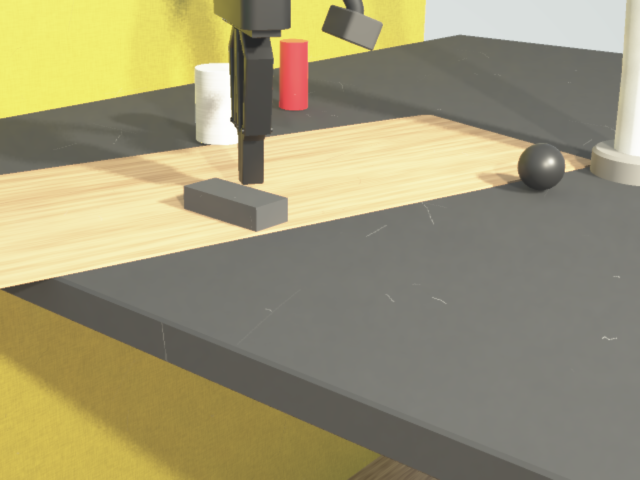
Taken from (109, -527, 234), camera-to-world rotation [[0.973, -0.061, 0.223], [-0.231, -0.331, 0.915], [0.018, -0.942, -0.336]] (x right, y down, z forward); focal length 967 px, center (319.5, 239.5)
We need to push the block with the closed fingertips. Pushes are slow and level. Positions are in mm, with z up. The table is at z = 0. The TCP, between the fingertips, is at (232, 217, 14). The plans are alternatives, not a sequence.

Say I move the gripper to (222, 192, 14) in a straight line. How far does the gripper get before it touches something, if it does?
About 13 mm

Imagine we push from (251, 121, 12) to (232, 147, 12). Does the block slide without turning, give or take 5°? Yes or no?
Yes

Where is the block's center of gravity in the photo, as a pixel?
(235, 203)
